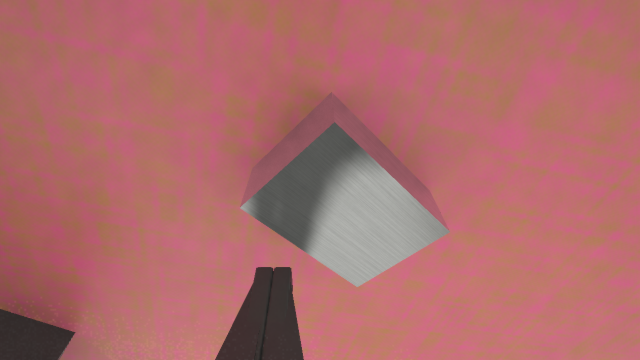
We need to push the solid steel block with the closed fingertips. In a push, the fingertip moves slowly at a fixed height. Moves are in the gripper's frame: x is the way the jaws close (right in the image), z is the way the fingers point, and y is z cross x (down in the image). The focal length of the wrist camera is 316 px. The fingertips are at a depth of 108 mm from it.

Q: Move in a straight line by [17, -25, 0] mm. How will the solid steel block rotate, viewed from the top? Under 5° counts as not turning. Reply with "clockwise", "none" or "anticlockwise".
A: none

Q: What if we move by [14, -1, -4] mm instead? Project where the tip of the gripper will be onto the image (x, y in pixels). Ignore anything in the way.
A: [317, 286]
